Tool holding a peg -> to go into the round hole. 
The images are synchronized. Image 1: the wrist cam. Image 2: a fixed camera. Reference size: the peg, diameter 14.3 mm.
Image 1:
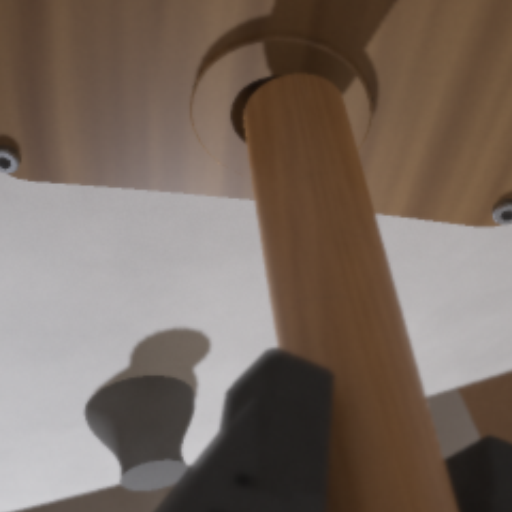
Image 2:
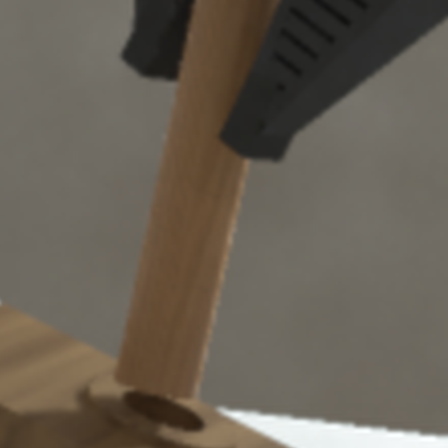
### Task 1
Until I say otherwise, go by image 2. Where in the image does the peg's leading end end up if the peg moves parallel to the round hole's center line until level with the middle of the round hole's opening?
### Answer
(146, 411)
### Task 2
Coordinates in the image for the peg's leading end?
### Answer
(155, 387)
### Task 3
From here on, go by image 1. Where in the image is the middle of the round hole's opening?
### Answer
(280, 117)
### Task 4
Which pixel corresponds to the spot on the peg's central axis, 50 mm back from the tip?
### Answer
(369, 457)
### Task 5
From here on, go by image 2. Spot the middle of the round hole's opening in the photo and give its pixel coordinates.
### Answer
(163, 410)
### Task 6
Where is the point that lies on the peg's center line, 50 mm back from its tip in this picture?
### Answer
(219, 94)
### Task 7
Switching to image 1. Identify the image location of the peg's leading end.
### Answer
(294, 112)
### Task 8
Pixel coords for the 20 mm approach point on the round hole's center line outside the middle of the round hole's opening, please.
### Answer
(272, 211)
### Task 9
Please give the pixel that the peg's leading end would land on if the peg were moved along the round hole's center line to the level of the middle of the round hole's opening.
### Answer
(295, 95)
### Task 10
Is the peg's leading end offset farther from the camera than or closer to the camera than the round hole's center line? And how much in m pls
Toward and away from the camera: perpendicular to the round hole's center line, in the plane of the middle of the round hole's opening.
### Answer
closer, 0.004 m
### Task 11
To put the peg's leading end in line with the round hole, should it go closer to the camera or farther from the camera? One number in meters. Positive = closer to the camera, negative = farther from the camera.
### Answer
-0.004
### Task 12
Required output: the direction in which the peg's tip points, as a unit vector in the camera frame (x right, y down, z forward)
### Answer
[-0.24, -0.86, 0.46]
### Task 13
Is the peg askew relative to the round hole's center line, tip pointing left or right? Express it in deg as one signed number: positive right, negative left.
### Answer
-11
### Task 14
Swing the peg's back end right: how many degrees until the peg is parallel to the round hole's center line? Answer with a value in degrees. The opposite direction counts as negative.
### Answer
-11
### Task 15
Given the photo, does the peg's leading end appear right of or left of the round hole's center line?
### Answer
right
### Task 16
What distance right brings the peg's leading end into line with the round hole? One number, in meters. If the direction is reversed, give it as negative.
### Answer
-0.002
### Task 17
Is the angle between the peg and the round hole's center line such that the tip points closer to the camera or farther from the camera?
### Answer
closer
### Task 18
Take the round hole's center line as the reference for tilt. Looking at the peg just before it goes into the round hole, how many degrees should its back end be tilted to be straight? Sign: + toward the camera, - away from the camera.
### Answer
+5°
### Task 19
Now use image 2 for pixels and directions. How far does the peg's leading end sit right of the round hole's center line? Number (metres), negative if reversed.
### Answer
-0.003
